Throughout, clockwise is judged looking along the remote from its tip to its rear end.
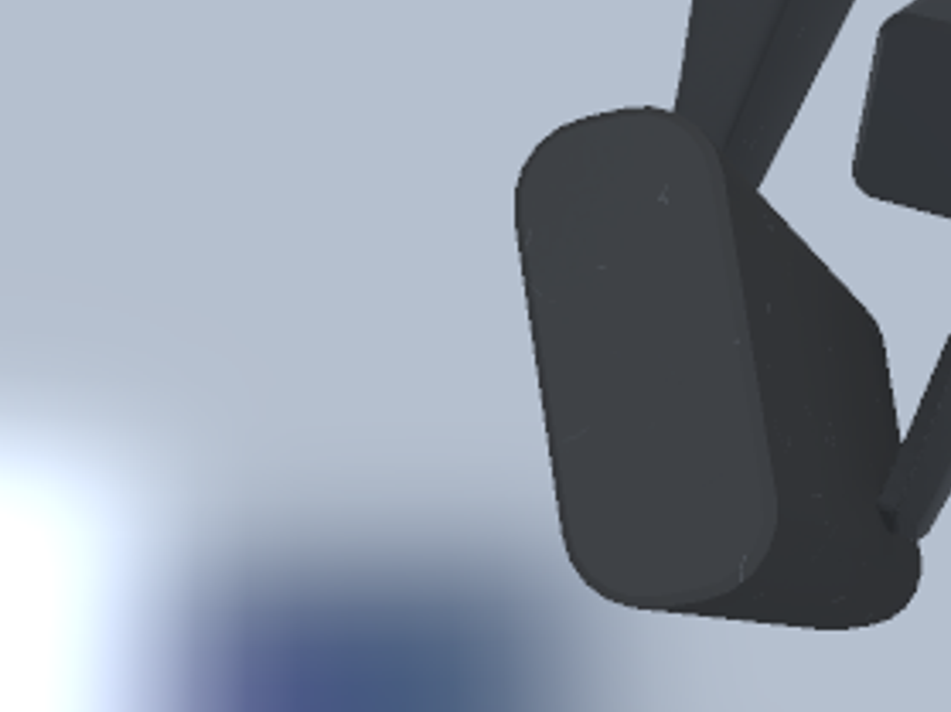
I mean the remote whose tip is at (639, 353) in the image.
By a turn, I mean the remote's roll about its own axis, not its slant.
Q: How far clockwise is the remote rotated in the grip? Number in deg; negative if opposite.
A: -30
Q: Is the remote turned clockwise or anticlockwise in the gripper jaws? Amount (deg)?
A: anticlockwise, 30°
